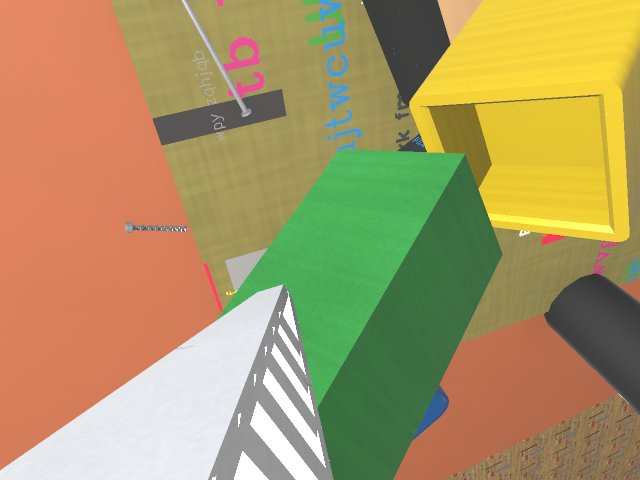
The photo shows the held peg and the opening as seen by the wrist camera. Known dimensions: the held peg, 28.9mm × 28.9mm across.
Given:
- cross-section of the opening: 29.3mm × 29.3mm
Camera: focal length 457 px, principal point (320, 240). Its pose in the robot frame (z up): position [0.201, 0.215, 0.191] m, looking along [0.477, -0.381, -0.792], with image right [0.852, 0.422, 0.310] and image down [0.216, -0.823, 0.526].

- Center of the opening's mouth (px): (516, 169)
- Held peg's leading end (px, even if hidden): (423, 197)
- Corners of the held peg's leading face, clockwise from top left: (349, 149), (463, 153), (498, 245), (394, 227)
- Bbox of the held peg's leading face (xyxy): [349, 149, 498, 245]
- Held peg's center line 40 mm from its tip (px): (325, 360)
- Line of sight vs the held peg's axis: 58 degrees
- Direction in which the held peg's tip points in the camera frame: [0.52, -0.77, 0.36]
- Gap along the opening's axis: 8 mm
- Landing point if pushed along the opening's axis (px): (438, 171)
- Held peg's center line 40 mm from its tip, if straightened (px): (324, 356)
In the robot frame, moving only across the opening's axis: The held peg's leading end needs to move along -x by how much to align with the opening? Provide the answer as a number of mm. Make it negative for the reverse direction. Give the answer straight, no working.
-4
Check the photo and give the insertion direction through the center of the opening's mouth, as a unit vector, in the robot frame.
[0.48, 0.68, -0.55]
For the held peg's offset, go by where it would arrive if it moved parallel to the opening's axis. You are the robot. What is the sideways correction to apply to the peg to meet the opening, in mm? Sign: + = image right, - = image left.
+13 mm
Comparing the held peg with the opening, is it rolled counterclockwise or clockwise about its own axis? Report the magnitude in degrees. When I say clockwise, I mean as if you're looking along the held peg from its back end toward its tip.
0 degrees
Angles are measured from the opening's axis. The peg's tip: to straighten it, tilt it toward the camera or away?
Away, by 4°.
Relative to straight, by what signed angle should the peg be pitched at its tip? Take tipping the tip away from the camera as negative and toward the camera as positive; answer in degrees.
-4°
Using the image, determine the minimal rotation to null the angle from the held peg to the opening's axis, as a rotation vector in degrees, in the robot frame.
[-2, 0, -3]
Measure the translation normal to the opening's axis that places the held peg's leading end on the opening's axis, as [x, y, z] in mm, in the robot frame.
[4.3, 8.5, 14.3]
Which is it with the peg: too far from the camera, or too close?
Too far from the camera, 11 mm.
